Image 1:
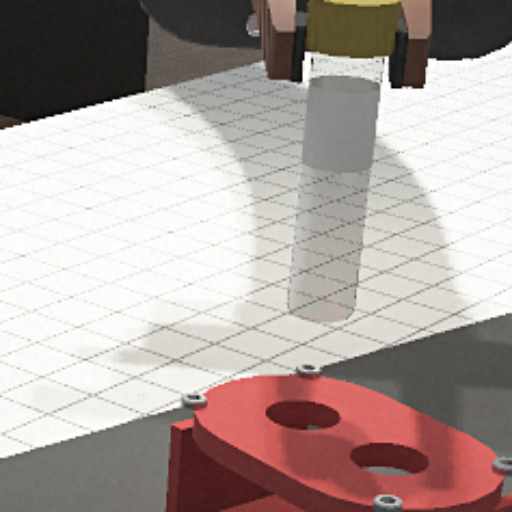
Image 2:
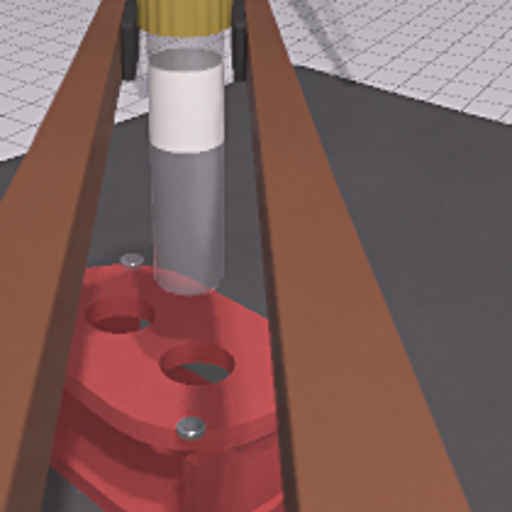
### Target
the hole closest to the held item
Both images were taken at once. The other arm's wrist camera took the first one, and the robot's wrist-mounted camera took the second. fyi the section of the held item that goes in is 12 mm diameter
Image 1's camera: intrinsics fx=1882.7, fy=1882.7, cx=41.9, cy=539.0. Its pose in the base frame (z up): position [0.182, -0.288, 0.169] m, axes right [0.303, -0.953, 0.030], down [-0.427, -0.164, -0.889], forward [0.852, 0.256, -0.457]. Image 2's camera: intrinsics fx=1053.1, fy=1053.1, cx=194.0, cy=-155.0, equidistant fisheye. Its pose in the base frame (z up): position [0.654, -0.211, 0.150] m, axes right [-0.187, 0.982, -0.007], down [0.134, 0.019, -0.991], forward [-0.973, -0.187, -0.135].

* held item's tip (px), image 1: (319,311)
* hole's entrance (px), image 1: (302,415)
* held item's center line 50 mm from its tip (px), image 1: (351,26)
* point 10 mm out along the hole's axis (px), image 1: (308,363)
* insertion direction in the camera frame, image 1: [-0.03, 0.89, 0.46]
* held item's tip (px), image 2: (189,279)
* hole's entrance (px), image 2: (197,363)
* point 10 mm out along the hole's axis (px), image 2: (196,318)
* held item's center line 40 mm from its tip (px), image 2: (185,62)
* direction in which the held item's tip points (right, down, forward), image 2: [0.01, 0.99, 0.13]
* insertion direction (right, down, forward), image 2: [0.01, 0.99, 0.13]
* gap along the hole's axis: 19.4 mm
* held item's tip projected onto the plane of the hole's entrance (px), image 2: (190,368)
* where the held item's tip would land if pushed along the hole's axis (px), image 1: (309,412)
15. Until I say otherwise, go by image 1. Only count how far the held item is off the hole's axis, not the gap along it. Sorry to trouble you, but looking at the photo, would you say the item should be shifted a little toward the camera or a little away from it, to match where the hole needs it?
toward
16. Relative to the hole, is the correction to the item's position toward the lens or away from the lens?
Toward the lens
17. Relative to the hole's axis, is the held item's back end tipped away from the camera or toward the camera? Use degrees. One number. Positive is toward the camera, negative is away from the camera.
0
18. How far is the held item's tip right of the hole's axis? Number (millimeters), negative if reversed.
1.1
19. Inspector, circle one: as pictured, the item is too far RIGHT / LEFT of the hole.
Right
